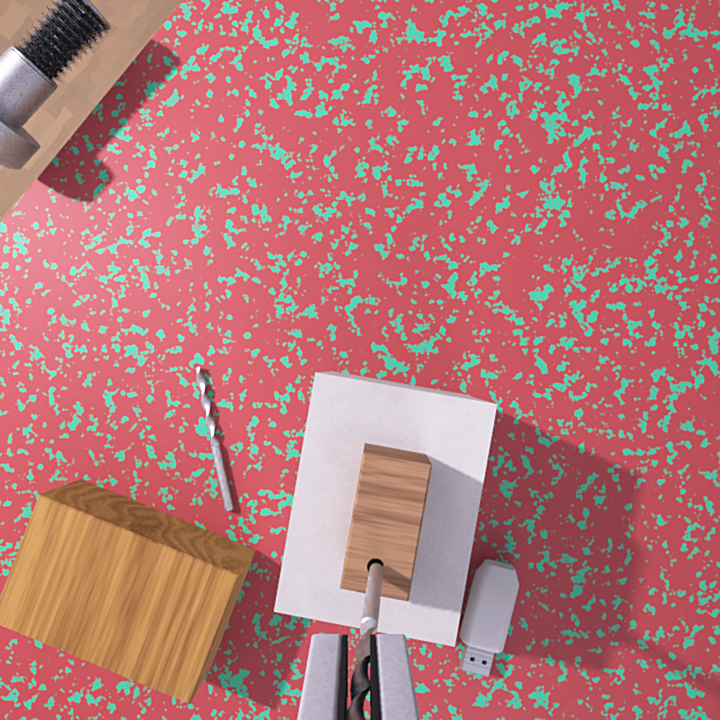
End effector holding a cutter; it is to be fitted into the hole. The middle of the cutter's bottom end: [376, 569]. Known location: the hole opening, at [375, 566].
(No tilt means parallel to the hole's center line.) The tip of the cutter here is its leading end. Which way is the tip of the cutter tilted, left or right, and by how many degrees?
Right, 3 degrees

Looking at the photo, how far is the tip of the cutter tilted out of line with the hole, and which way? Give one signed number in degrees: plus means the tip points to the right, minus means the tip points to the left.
3°

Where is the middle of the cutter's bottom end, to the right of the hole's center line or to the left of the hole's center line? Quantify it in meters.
right, 0.0002 m

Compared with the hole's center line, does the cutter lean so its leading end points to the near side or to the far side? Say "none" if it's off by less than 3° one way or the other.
none
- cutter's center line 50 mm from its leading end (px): [360, 689]
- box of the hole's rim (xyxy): [366, 558, 384, 575]
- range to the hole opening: 14.6 cm
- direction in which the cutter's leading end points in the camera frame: [0.09, 0.01, 1.00]
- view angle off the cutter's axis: 23°
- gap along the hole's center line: 0.0015 m
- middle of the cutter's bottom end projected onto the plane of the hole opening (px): [376, 567]
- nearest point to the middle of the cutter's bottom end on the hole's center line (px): [375, 569]
